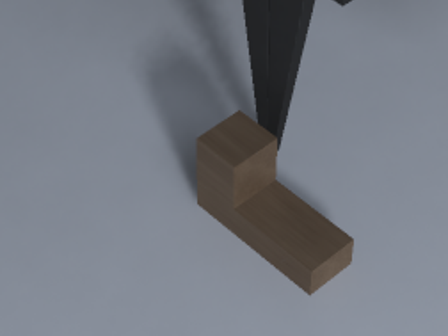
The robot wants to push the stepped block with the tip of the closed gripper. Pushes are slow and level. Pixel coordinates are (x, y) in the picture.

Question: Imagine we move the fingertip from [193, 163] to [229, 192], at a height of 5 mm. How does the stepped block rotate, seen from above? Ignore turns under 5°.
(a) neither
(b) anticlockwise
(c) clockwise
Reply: a

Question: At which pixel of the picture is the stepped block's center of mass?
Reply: [260, 199]
